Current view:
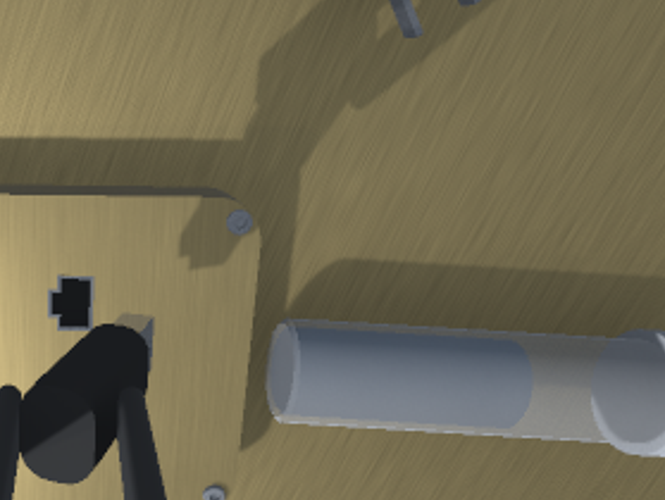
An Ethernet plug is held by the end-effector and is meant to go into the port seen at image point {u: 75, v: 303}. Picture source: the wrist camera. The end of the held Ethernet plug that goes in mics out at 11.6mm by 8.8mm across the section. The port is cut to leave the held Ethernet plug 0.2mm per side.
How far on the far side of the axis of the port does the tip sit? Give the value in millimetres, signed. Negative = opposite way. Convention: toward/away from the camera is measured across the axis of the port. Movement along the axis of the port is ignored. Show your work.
Tip at [137, 340], port at [75, 303]
Gap along the axis ≈ 24.3 mm
Pushed straight in, it lands at [129, 307]
Its miss has a component of 10.0 px further from the camera
Scale that way ≈ 4.02 px/mm
Offset = 10.0 / 4.02 = 2.5 mm
Final answer: 2.5
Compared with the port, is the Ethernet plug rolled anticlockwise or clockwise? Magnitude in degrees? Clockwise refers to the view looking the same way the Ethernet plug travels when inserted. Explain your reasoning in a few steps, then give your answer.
Across its tip, its midline runs from [117, 337] to [158, 343]
Matched to the port, that would run from [117, 337] to [158, 343]
So it's rolled about 0°
Final answer: 0°
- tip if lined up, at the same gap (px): [75, 336]
